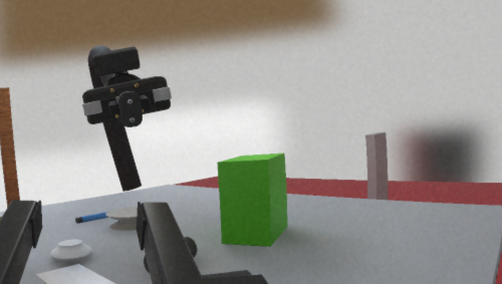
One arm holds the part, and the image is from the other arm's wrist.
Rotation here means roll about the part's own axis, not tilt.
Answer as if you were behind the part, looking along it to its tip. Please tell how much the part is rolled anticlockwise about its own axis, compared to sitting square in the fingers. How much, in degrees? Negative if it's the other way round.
5
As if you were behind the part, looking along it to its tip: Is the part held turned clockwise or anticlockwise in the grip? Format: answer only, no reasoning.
Anticlockwise
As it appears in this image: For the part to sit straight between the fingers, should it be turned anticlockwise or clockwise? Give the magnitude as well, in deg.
Anticlockwise, 5°
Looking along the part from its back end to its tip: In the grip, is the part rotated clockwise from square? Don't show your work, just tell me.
No
